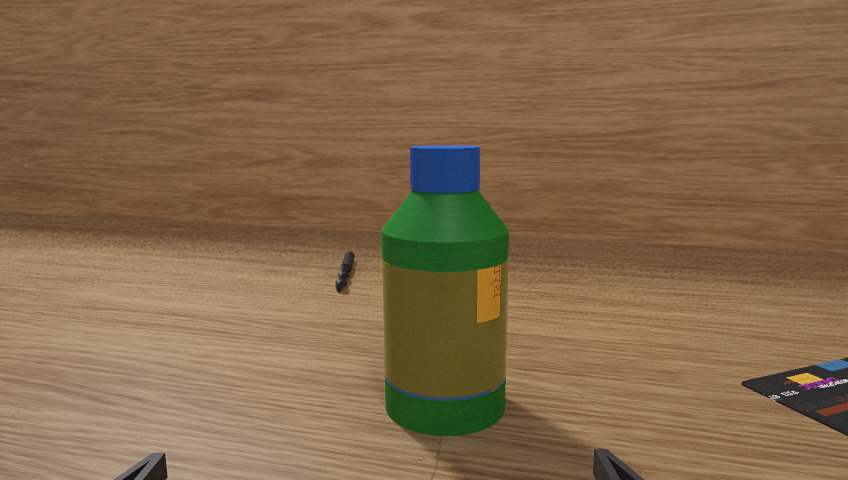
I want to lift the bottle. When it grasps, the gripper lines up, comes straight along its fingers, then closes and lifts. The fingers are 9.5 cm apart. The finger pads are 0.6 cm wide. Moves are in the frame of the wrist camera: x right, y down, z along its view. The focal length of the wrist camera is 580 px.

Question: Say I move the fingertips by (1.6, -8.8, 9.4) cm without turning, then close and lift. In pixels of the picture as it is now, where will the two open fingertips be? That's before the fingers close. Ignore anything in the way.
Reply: (317, 140) and (564, 138)

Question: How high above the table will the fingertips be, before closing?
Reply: 11.4 cm

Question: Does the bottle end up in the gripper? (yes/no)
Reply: no

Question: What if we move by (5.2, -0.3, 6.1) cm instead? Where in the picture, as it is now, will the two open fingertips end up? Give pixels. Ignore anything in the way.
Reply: (407, 384) and (697, 382)

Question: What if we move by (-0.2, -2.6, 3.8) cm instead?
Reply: (219, 322) and (548, 319)
